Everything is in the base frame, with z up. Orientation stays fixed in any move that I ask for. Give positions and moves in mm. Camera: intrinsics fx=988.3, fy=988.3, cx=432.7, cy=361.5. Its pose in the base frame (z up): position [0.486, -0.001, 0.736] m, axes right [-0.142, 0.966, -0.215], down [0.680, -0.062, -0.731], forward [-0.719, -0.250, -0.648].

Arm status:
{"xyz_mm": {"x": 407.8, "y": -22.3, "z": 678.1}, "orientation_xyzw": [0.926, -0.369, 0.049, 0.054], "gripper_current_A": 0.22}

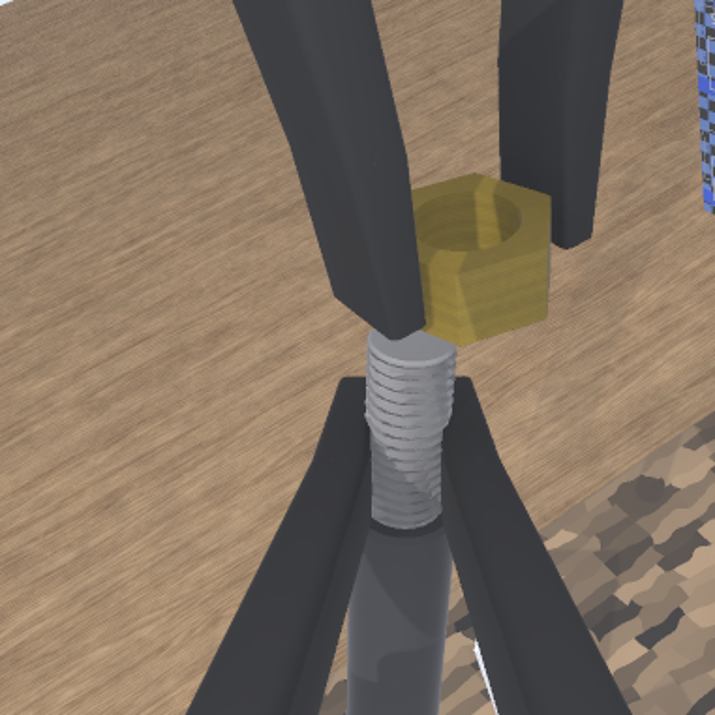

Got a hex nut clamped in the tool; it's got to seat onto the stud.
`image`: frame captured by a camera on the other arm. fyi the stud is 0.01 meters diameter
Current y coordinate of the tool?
-22.3 mm
